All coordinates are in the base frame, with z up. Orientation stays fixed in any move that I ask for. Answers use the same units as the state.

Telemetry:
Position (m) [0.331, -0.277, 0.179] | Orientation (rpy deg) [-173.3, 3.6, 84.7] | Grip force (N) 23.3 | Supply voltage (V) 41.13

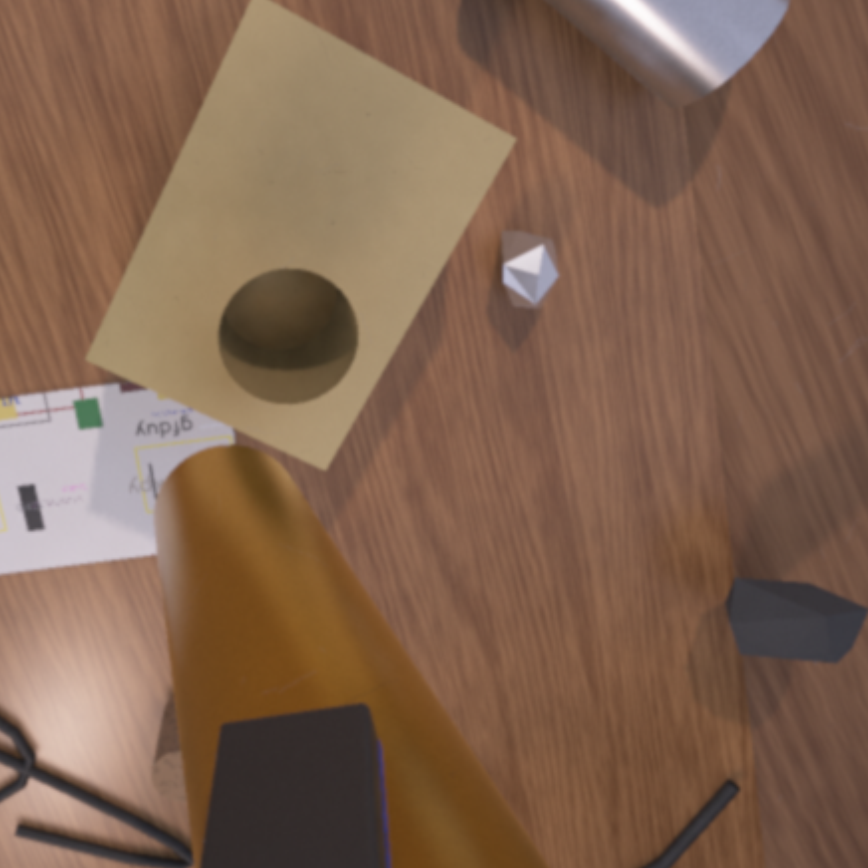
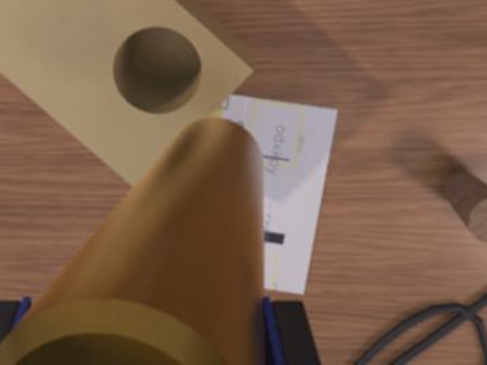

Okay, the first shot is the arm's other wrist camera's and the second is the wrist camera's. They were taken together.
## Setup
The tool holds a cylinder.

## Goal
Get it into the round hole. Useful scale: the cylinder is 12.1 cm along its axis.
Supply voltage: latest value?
41.13 V
